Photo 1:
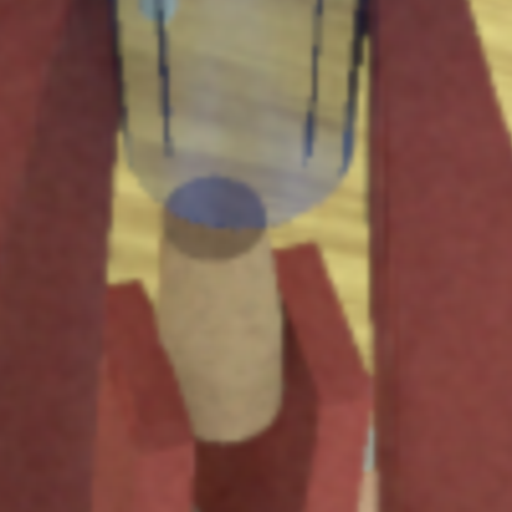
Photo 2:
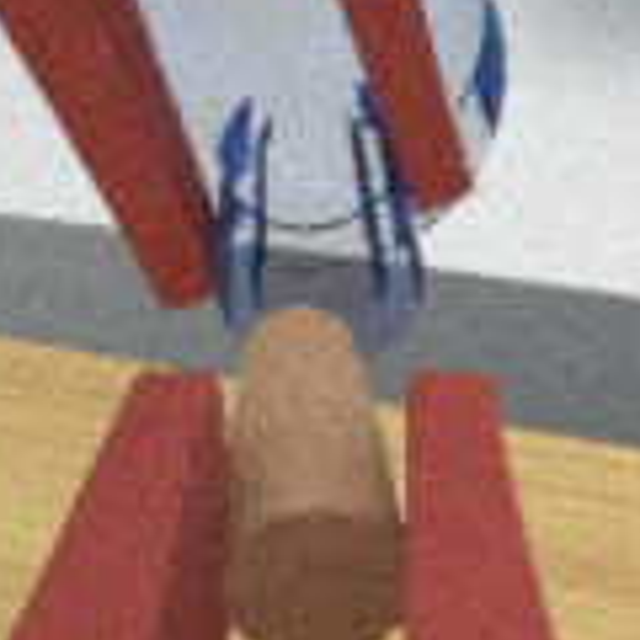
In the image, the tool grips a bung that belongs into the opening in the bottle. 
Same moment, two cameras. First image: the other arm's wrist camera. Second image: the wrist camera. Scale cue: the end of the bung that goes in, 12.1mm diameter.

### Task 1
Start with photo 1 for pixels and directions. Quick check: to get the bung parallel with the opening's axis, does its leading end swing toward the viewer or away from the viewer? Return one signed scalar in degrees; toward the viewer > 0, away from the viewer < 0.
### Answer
0
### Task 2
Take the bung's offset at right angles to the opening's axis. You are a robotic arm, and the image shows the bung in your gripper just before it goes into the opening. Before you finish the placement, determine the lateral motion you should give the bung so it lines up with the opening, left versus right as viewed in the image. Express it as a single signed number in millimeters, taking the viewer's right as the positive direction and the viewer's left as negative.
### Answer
+2.3 mm
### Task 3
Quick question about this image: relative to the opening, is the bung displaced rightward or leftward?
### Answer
It's displaced leftward.
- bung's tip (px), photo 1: (213, 218)
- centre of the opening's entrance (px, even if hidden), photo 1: (239, 136)
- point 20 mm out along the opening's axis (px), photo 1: (241, 268)
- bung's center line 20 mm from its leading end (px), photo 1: (219, 332)
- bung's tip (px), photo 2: (299, 357)
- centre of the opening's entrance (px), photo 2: (320, 284)
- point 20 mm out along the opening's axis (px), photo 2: (330, 395)
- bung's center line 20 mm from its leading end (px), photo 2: (309, 489)
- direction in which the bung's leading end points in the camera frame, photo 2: [-0.25, -0.54, 0.80]
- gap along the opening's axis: 0.0120 m
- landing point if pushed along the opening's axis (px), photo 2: (296, 293)
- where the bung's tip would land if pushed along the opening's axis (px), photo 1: (210, 135)
